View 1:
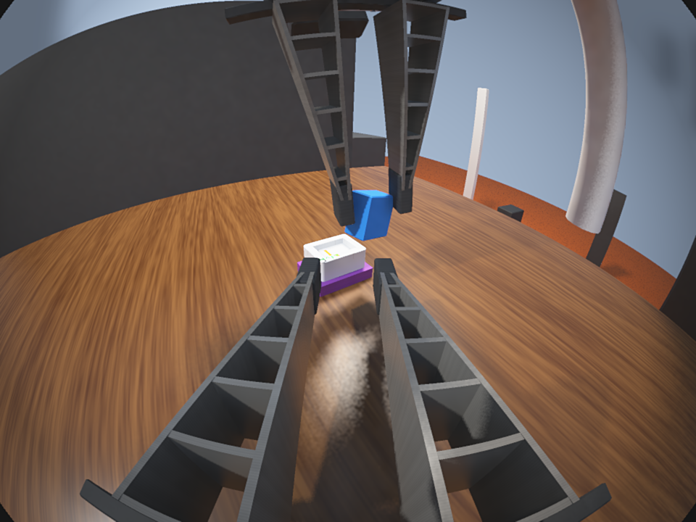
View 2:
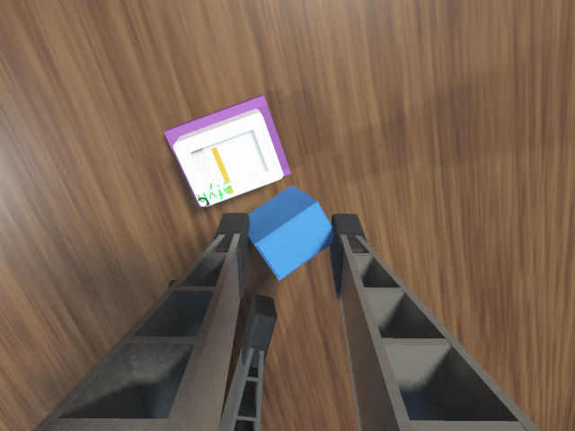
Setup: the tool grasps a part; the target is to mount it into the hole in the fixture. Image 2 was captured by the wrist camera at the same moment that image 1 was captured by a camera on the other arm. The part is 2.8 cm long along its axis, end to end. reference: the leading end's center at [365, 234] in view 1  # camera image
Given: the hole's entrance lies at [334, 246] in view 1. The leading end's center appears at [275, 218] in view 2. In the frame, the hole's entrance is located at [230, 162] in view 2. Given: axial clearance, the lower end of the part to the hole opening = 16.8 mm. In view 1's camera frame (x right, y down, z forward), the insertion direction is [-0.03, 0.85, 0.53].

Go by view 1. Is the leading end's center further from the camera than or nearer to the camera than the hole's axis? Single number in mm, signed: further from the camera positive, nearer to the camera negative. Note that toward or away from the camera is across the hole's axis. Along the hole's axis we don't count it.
-13
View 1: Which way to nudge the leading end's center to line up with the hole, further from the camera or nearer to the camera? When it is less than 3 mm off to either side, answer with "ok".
Further
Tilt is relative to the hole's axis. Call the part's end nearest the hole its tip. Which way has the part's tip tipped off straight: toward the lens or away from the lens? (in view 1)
Toward the lens, by 7°.
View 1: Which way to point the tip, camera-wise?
Away from the camera.
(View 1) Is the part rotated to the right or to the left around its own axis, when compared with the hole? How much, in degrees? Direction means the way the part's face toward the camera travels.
11 degrees right
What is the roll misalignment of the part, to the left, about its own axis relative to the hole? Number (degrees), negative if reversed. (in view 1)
-11
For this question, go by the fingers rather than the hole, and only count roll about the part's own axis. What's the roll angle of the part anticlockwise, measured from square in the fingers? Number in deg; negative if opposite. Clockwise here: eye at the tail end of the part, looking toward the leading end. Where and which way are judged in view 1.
+31
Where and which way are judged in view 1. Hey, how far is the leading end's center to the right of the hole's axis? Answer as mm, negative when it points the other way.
+21
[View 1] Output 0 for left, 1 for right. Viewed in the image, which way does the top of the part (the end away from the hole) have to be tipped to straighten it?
0
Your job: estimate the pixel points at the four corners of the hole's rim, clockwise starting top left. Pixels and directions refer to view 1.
[312, 246], [343, 237], [356, 247], [324, 257]
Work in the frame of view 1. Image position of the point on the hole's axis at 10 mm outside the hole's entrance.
[334, 234]
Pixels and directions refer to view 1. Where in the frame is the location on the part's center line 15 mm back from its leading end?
[370, 212]
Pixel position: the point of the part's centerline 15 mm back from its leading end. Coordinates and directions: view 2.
[287, 230]
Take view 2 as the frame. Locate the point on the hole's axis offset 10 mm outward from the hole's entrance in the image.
[230, 168]
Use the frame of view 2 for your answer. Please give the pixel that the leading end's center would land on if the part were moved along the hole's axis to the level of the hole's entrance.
[271, 203]
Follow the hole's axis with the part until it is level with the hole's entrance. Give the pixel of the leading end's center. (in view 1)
[364, 257]
